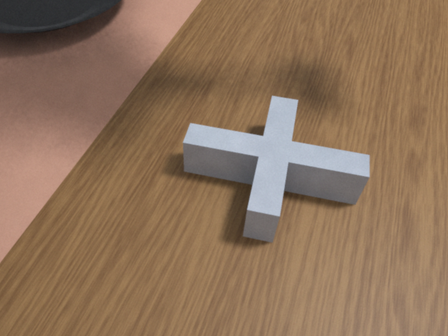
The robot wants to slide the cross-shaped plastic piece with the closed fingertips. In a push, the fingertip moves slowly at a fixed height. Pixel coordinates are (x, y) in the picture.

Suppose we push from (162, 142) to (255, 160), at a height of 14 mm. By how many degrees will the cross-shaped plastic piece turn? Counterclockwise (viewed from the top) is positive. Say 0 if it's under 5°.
0

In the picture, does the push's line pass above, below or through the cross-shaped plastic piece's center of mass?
Through it

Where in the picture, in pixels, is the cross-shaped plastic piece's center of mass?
(272, 163)

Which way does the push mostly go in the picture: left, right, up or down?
right
